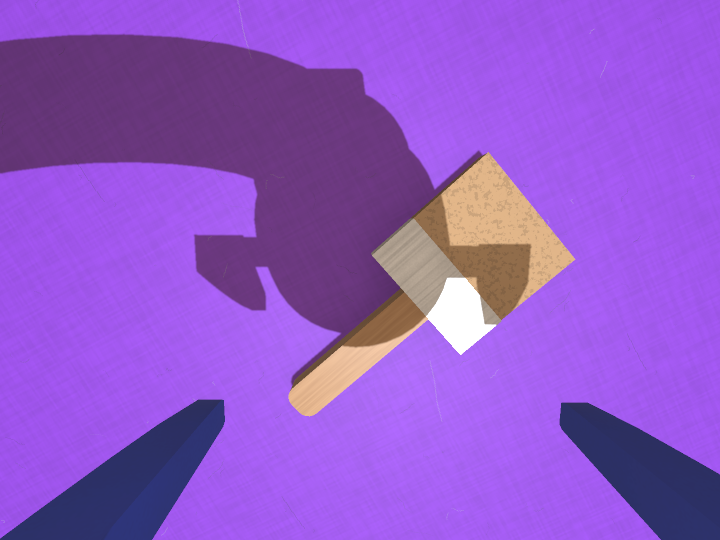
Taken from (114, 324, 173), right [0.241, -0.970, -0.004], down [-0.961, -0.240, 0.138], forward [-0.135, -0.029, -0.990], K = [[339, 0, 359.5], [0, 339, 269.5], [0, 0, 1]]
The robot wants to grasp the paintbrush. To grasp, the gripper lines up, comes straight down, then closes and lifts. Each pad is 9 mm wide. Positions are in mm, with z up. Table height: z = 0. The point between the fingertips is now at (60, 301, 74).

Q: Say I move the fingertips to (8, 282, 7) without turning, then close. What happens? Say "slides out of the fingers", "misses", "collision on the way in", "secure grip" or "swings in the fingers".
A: misses
